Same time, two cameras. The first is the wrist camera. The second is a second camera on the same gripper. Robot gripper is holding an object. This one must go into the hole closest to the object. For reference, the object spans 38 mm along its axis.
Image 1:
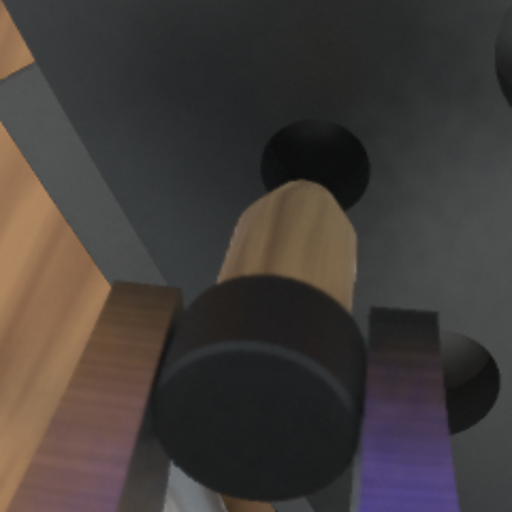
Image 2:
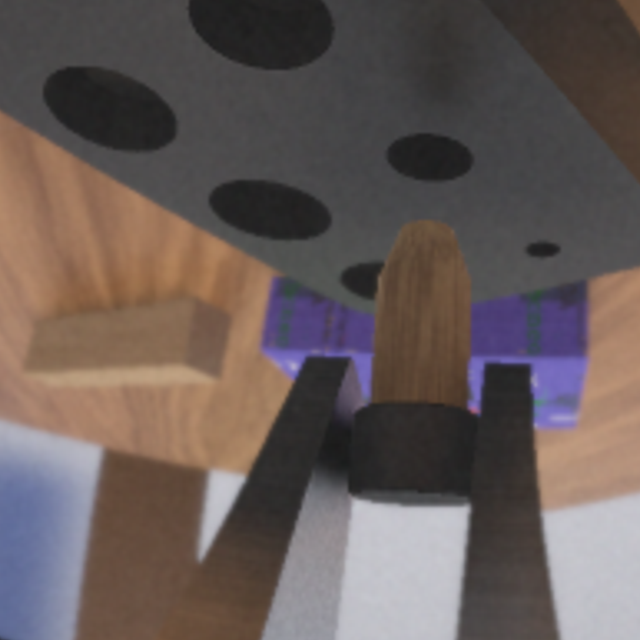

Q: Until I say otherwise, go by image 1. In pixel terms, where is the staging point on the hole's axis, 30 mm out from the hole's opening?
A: (293, 305)
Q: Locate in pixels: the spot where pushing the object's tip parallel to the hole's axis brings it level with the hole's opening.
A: (311, 164)
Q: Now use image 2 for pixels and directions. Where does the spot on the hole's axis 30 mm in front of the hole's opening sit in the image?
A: (413, 350)
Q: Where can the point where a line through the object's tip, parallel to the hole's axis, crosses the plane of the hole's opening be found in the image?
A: (433, 161)
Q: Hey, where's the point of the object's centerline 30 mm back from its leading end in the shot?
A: (417, 442)
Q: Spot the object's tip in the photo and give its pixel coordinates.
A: (427, 233)
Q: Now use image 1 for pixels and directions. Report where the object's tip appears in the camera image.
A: (303, 212)
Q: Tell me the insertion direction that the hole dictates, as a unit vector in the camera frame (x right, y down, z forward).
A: [0.06, -0.31, 0.95]
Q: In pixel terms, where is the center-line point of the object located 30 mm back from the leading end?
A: (265, 374)
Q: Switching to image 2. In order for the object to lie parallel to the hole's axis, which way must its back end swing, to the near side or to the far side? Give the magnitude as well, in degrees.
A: far side, 0.3°
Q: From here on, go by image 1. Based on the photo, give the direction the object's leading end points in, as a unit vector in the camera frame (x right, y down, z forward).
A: [0.09, -0.31, 0.95]
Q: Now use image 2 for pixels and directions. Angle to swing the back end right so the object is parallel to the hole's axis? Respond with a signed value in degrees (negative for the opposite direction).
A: -1.6
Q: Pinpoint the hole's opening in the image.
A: (429, 158)
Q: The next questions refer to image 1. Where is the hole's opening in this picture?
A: (315, 169)
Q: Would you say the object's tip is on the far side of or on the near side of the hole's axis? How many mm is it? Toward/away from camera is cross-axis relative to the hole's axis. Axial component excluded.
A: near side, 0.6 mm
